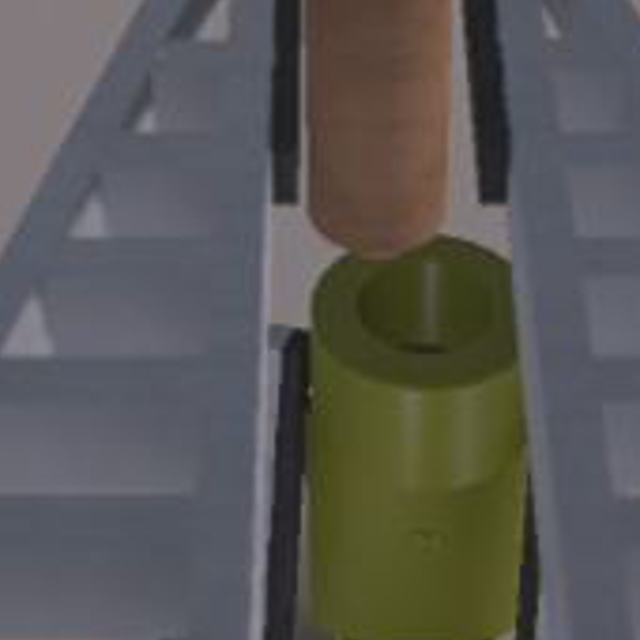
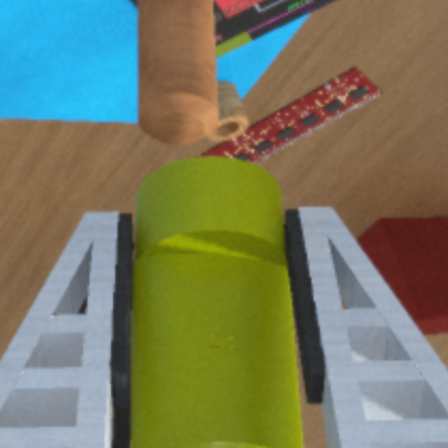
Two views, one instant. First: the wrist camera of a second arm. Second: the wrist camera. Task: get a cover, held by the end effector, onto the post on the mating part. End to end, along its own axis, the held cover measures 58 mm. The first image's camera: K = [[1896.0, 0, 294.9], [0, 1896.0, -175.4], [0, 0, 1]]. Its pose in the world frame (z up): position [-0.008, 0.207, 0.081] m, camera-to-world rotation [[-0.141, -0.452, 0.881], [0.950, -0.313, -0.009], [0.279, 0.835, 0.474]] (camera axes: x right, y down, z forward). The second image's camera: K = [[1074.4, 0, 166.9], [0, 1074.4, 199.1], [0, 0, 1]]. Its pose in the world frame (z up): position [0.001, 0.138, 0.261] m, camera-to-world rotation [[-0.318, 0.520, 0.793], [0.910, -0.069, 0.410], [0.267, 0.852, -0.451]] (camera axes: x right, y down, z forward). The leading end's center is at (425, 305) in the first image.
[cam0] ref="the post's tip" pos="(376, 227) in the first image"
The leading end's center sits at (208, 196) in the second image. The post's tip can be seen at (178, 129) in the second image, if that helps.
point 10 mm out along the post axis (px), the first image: (375, 320)
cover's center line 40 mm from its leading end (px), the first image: (417, 627)
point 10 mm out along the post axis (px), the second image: (179, 189)
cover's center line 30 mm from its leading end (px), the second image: (216, 403)
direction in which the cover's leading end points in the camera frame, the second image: [-0.01, -0.84, 0.54]
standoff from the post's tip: 9.8 mm
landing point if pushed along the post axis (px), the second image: (206, 139)
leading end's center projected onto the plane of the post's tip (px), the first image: (427, 215)
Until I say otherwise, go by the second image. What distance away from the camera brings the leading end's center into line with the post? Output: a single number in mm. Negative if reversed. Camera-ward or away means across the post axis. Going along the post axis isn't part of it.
-2.4
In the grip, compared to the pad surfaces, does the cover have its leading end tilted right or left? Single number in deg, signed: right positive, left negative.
0
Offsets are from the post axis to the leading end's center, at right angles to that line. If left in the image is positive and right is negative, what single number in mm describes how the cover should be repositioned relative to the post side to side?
+3.9 mm
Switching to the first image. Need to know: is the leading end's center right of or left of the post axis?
right
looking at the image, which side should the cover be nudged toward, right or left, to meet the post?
left
